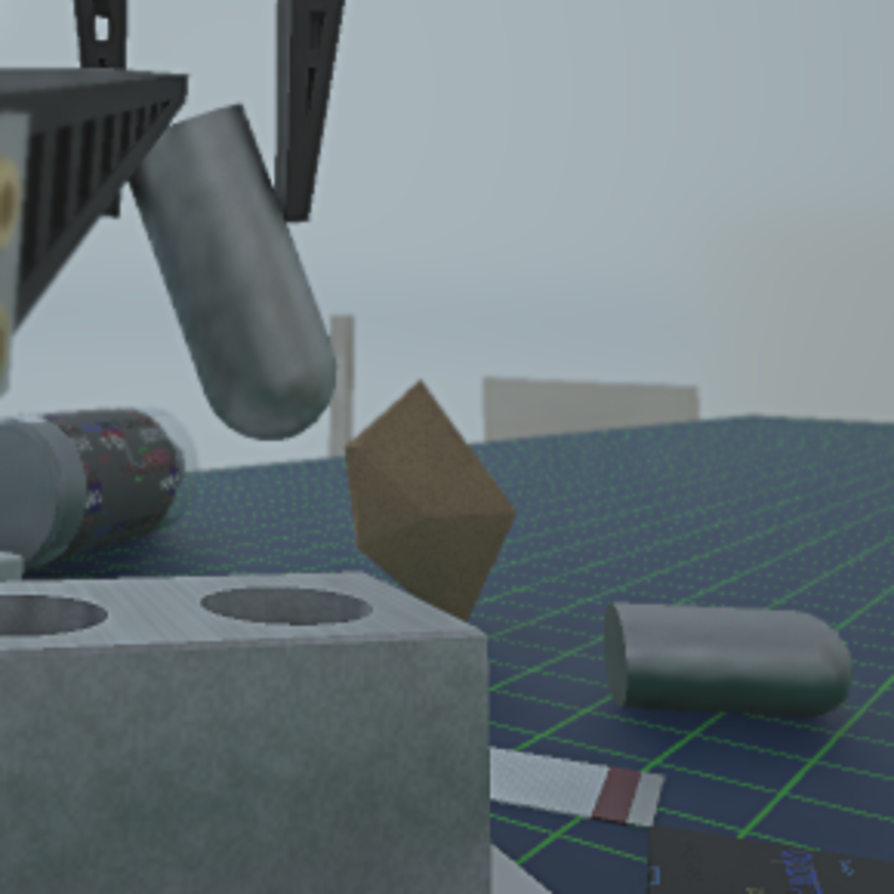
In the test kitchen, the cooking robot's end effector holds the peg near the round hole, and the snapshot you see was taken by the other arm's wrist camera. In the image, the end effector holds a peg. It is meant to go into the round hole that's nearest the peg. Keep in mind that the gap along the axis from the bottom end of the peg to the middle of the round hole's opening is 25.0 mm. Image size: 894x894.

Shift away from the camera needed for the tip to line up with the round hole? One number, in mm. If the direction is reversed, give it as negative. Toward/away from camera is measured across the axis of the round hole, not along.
-2.0

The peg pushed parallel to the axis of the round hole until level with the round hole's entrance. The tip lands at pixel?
(289, 602)

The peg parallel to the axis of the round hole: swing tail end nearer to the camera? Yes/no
No

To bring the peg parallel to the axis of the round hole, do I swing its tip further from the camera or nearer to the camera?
Nearer

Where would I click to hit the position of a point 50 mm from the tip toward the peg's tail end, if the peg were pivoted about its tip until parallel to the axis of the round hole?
(297, 127)

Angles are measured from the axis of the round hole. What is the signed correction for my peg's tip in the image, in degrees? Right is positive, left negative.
-22°

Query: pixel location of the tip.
(292, 434)

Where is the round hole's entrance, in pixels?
(286, 604)

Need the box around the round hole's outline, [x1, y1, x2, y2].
[201, 587, 373, 625]

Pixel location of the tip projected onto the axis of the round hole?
(289, 435)
